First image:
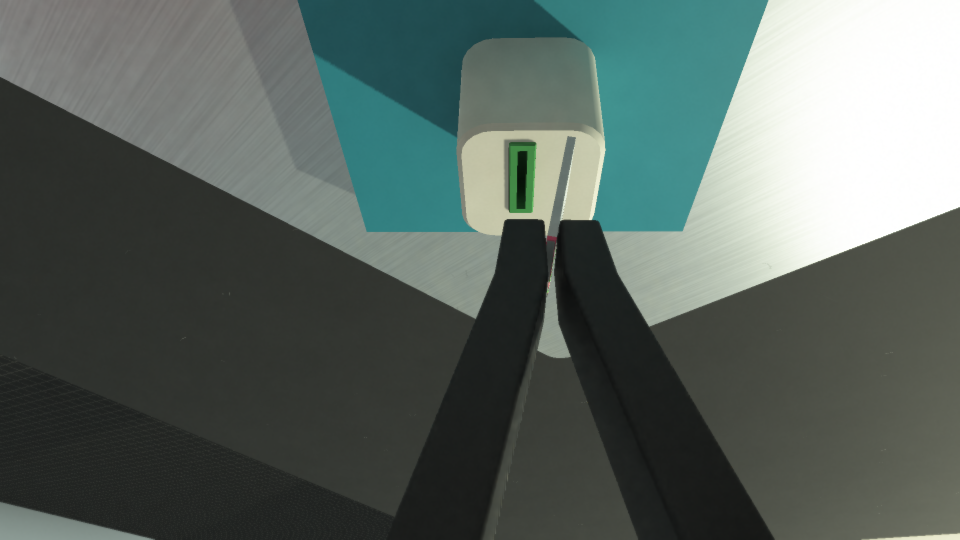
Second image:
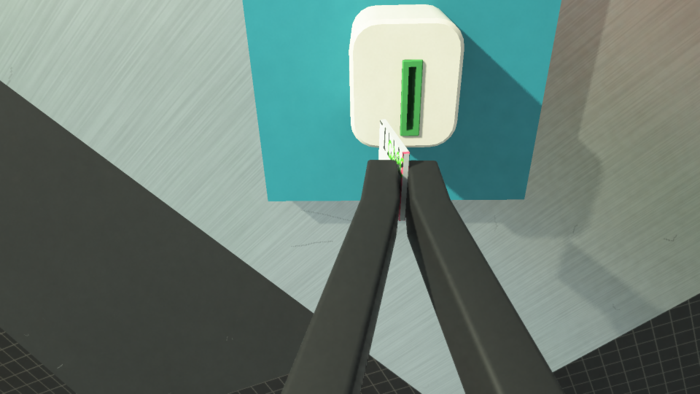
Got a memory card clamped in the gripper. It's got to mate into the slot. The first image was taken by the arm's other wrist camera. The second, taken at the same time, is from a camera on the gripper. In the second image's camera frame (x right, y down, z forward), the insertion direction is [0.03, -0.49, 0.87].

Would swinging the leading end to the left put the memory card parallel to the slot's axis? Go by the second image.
no
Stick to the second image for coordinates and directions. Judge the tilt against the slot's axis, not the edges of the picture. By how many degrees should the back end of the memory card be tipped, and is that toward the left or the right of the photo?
11°, toward the left.
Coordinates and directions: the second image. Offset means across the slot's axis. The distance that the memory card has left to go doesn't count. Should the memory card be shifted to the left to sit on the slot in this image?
No
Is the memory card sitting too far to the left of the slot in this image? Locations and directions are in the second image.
Yes
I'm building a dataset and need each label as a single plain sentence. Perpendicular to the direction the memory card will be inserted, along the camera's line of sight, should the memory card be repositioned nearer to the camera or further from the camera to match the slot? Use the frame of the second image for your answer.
It should be repositioned nearer to the camera.
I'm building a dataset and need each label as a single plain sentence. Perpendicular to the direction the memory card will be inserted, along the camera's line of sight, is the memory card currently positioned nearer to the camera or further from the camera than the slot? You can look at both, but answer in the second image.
It is positioned further from the camera.
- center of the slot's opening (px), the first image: [521, 181]
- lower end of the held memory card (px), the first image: [566, 169]
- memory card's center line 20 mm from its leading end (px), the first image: [554, 229]
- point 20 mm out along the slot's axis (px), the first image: [522, 236]
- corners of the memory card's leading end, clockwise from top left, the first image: [567, 135], [576, 136], [566, 199], [558, 197]
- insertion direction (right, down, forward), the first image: [0.03, -0.83, 0.56]
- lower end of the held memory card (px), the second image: [381, 150]
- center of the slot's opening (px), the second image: [411, 99]
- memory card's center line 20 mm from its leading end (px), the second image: [394, 172]
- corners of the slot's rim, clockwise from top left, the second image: [408, 66], [416, 66], [413, 130], [406, 130]
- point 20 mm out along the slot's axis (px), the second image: [416, 118]
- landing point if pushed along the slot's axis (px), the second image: [380, 139]
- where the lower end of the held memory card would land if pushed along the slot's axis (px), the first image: [564, 141]
